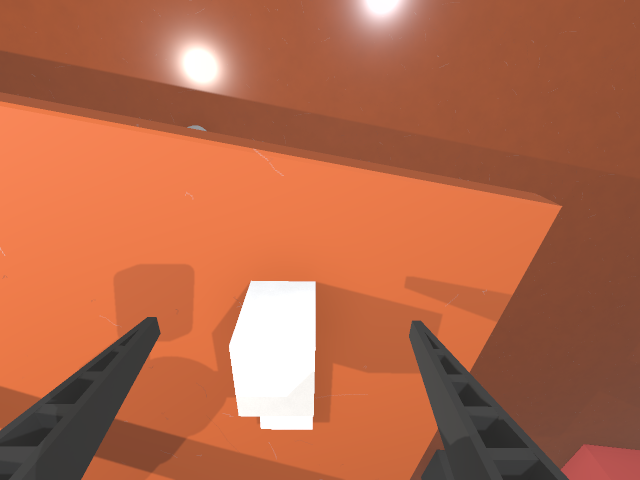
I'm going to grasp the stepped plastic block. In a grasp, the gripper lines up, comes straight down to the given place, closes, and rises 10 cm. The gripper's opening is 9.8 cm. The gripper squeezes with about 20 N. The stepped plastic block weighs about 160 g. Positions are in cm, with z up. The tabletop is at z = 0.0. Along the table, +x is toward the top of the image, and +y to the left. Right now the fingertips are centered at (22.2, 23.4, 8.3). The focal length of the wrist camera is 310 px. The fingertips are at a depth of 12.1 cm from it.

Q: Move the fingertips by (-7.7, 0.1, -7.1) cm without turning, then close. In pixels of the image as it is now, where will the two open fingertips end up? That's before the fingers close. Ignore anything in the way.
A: (227, 341) and (366, 343)

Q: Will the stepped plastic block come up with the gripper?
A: Yes
